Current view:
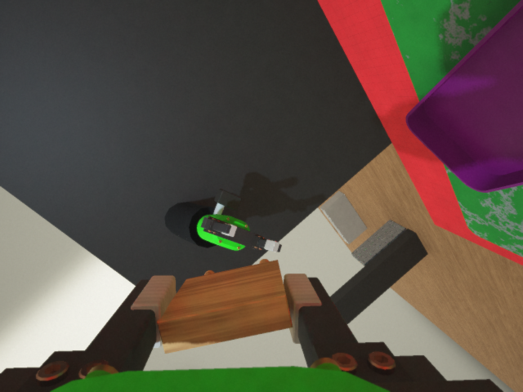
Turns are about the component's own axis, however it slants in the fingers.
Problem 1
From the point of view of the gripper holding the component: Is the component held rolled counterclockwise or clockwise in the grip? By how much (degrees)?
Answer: Counterclockwise, 13°
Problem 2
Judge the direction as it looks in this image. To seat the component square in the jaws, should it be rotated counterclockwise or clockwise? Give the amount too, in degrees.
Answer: Clockwise, 13°
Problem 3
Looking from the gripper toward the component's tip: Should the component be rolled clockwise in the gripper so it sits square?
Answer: Yes
